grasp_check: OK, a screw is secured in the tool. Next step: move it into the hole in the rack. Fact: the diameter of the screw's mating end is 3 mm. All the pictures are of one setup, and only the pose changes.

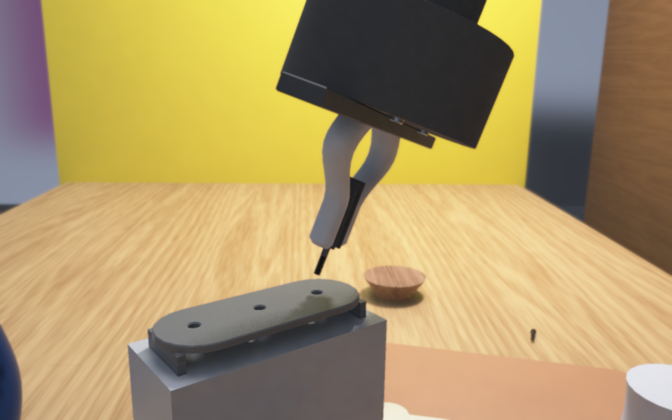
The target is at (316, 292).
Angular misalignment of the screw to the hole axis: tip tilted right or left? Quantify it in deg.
20 degrees left
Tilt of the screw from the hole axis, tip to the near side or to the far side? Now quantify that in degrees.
4 degrees to the near side
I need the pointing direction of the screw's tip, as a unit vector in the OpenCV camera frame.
[-0.35, 0.92, 0.15]

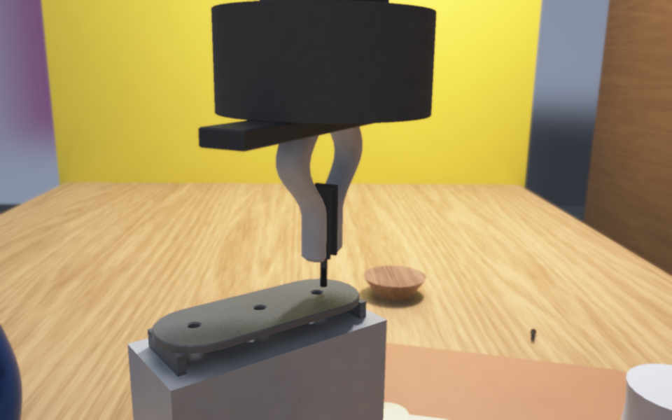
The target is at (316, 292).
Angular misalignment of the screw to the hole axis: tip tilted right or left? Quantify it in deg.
0 degrees
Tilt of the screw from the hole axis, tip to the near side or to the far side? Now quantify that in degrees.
0 degrees
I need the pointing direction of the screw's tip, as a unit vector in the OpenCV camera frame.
[-0.01, 0.97, 0.24]

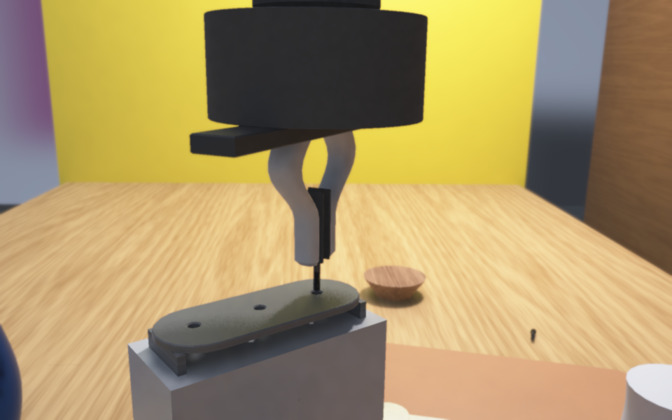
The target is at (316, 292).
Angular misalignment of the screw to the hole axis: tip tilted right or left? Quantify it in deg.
0 degrees
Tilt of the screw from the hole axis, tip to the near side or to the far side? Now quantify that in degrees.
0 degrees
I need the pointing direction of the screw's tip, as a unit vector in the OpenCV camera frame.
[-0.01, 0.97, 0.24]

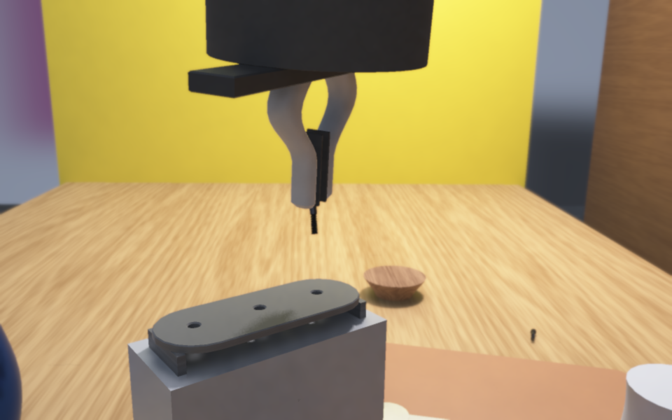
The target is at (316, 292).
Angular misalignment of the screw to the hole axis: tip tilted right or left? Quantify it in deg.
4 degrees right
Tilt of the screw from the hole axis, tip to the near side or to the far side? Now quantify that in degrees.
11 degrees to the near side
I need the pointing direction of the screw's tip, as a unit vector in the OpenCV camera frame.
[0.06, 1.00, 0.05]

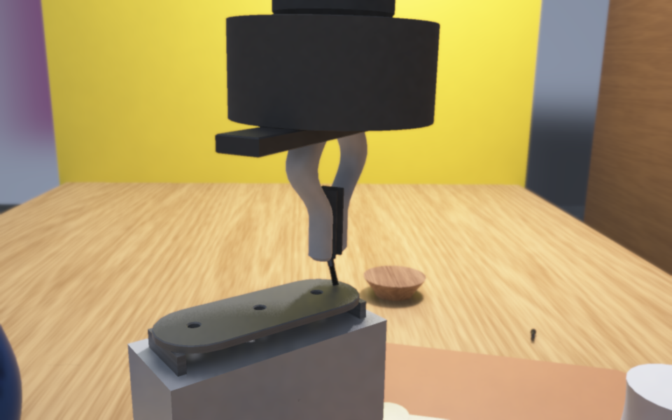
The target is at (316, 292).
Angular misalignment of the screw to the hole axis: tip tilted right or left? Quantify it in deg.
13 degrees right
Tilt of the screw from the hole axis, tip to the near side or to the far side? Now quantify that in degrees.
14 degrees to the near side
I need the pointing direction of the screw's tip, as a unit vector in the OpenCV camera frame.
[0.22, 0.98, 0.01]
